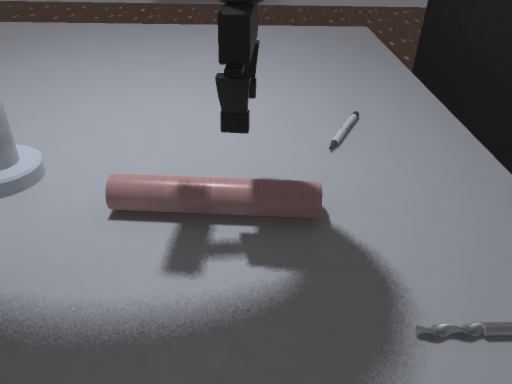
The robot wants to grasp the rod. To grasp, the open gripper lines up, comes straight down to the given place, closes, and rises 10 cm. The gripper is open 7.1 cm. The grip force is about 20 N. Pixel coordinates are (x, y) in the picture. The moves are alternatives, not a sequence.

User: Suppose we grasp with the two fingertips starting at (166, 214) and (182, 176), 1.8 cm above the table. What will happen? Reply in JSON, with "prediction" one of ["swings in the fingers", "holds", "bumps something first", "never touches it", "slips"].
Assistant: {"prediction": "holds"}

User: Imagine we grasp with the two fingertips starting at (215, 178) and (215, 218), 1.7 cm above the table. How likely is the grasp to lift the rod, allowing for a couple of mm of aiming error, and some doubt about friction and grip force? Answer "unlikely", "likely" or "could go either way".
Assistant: likely

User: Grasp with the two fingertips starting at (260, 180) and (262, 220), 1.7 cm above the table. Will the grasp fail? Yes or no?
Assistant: No
